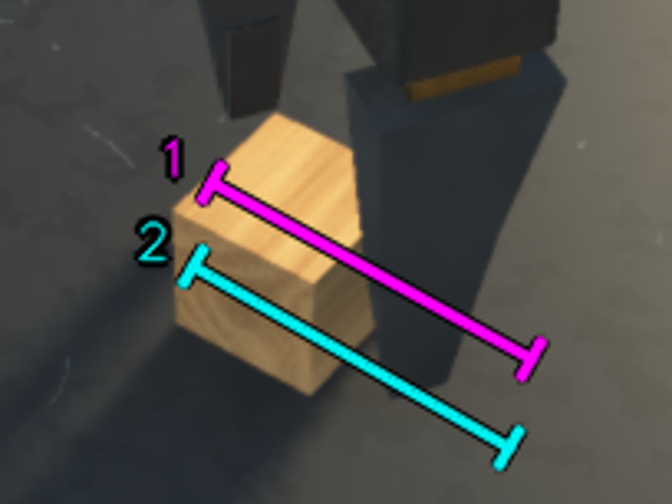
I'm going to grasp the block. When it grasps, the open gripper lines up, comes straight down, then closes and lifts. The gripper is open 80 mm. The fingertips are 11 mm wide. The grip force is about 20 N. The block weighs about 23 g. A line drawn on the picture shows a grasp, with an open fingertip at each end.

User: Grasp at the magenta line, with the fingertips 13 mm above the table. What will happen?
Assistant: It's held firmly, and lifts cleanly.
